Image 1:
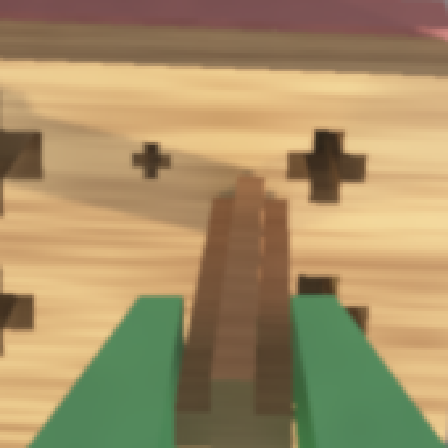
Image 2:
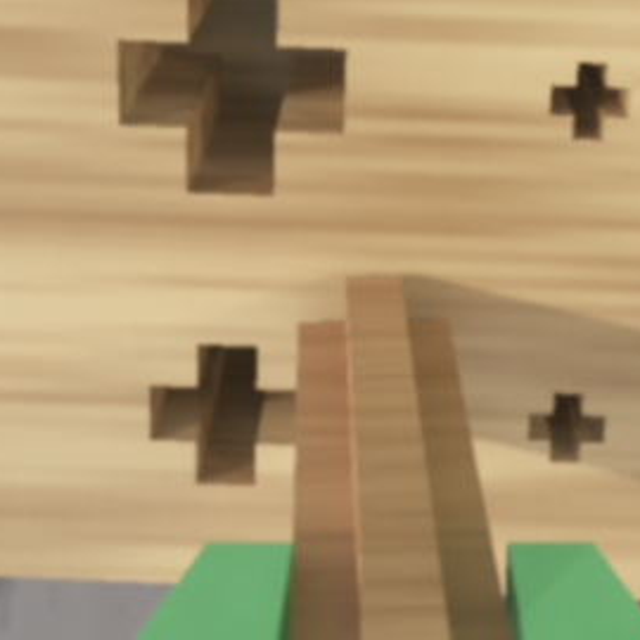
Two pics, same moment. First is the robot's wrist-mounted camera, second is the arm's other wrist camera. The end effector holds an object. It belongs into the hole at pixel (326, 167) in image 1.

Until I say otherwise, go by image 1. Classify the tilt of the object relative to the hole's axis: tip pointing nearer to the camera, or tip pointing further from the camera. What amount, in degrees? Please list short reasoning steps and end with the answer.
If it were straight, the object would be seen about 25° from end-on
It's seen about 25° from end-on
Its back end leans 25 - 25 = 0°
Final answer: 0 degrees
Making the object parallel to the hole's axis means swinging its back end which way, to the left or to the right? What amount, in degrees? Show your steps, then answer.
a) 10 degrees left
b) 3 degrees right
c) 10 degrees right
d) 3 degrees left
Tip at (250, 210)
50 mm back along its center line: (237, 366)
If it were straight, that would be at (256, 366)
The difference has a component of 18.2 px to the left
At about 7.14 px/mm, that's 18.2 / 7.14 = 2.5 mm
Its back end leans asin(2.5 / 50) = 3° that way, so its tip points to the right
Final answer: b
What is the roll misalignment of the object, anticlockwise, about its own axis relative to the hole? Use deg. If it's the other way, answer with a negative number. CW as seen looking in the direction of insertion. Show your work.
Across its tip, its midline runs from (213, 209) to (288, 211)
Matched to the hole, that would run from (213, 208) to (288, 212)
So it's rolled about 2° anticlockwise
Final answer: 2
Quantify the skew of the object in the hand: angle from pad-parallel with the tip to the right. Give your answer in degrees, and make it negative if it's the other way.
3
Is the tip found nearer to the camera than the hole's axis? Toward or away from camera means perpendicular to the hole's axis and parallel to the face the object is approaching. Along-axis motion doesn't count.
no
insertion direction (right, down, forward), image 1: [0.00, -0.25, 0.97]
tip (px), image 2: (373, 345)
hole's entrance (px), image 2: (226, 415)
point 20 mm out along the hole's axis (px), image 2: (203, 517)
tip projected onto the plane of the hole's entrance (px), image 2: (373, 338)
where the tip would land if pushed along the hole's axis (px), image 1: (250, 206)
